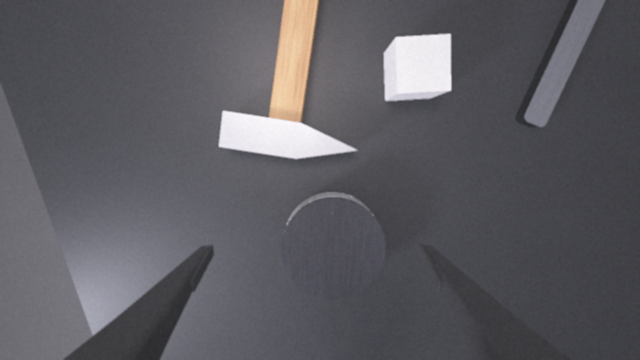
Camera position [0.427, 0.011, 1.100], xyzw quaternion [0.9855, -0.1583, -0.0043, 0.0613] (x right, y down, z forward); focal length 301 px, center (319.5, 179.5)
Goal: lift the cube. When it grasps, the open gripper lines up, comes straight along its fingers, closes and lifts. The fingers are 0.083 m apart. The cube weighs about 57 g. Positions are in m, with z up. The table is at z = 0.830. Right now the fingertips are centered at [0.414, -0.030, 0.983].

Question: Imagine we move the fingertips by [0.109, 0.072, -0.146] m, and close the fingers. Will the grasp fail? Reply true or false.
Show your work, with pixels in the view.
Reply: Open fingertips: [363, 71] and [460, 71]
Their height above the table: 0.006 m
Way in: clear.
The fingers overlap it by 0.035 m from their tips.
Width at the pads: 0.039 m
Once gripped, the pads press on it head-on.
Weight: about 57 g
Center of mass: [414, 70]
The pads can hold that.
Answer: false

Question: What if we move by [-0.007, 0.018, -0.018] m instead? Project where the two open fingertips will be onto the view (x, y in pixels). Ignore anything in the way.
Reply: [199, 203] and [381, 203]
